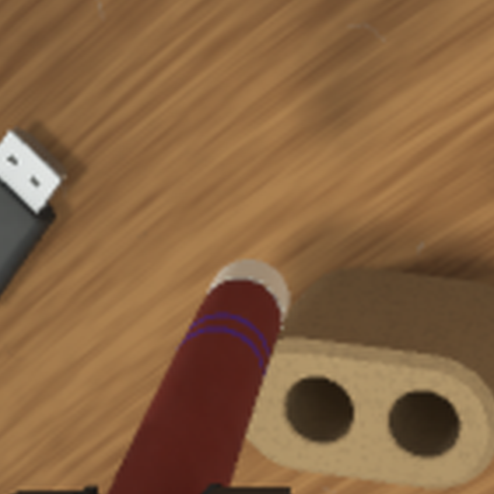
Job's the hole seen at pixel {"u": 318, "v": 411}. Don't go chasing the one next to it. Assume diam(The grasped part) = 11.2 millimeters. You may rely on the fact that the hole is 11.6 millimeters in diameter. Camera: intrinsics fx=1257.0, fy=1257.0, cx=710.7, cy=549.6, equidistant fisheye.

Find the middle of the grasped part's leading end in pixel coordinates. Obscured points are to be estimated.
(250, 295)

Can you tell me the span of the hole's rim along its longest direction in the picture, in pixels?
72

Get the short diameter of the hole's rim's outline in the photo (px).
63

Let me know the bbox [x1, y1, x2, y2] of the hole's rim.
[284, 377, 353, 444]

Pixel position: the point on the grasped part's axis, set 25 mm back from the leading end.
(221, 362)

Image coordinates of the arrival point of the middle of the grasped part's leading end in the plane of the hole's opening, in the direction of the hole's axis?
(287, 257)

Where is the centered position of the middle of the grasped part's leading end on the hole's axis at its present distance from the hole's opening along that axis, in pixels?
(286, 460)

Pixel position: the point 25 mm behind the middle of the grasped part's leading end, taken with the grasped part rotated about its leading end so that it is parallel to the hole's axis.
(184, 364)

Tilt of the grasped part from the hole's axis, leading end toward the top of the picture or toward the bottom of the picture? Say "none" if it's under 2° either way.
none

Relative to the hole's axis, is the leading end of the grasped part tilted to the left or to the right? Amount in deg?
11° left

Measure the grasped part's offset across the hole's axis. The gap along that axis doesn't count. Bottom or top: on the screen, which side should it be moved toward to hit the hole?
bottom
